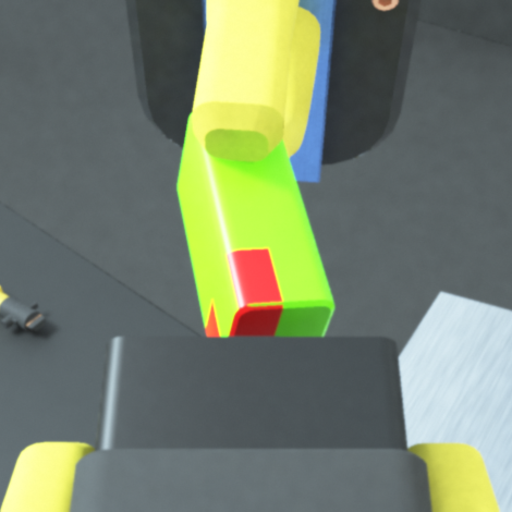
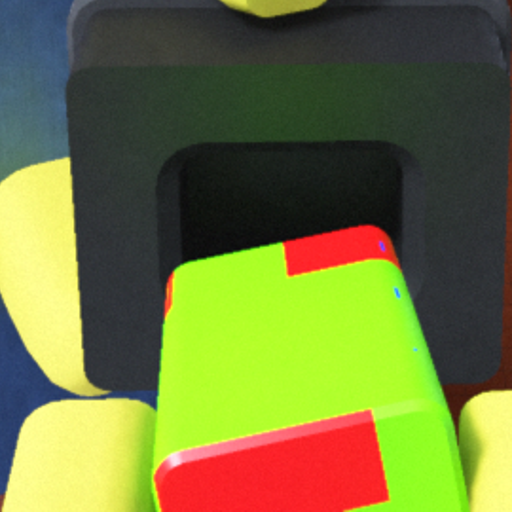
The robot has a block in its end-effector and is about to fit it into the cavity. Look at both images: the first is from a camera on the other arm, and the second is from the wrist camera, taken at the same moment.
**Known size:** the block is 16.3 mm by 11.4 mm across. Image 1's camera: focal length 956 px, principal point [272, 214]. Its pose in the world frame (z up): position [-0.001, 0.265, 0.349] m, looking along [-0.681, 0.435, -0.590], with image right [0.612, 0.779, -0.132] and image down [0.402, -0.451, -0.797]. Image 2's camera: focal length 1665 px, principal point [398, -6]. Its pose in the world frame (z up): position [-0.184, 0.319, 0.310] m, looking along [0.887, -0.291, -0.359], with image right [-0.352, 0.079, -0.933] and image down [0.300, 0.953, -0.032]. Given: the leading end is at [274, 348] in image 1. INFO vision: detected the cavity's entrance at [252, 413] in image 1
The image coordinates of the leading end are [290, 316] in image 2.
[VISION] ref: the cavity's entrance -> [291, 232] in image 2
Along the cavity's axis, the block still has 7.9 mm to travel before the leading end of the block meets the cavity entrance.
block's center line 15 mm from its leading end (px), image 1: [248, 246]
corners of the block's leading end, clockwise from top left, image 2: [170, 271], [381, 226], [407, 360], [200, 405]

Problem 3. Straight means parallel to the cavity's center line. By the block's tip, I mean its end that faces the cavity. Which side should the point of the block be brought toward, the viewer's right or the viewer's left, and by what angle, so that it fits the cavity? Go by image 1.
The viewer's left, 11°

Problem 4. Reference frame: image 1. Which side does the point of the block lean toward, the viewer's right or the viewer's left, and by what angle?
The viewer's right, 11°

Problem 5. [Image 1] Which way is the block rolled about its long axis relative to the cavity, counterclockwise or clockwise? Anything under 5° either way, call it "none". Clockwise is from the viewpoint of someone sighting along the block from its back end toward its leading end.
counterclockwise
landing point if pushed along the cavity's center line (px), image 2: [291, 261]
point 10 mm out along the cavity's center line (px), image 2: [291, 301]

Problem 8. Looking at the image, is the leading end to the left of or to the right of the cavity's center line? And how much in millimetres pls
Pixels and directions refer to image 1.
2.5 mm right

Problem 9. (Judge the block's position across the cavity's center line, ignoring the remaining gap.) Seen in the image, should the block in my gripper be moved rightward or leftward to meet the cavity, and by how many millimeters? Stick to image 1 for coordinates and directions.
Leftward, 2.5 mm
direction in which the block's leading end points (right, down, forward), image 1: [0.21, 0.74, -0.64]
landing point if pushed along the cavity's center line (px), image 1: [275, 413]

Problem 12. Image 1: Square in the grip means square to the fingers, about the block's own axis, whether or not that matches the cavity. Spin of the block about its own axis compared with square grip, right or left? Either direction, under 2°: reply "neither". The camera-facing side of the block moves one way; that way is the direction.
right

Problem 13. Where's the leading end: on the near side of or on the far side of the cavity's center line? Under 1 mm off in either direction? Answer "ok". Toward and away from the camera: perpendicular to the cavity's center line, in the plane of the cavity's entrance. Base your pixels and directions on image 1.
ok
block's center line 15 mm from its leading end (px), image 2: [301, 400]
